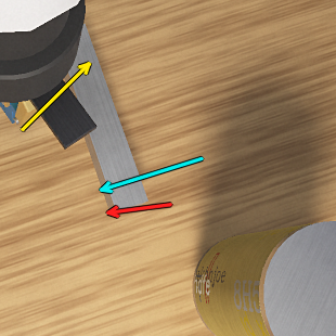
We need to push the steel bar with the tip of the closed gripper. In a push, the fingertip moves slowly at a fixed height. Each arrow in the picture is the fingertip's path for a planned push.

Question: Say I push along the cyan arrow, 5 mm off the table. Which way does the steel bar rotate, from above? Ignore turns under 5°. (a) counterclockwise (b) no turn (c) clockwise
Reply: c

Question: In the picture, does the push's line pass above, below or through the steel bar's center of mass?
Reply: Below it

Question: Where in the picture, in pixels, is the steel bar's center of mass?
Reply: (97, 118)
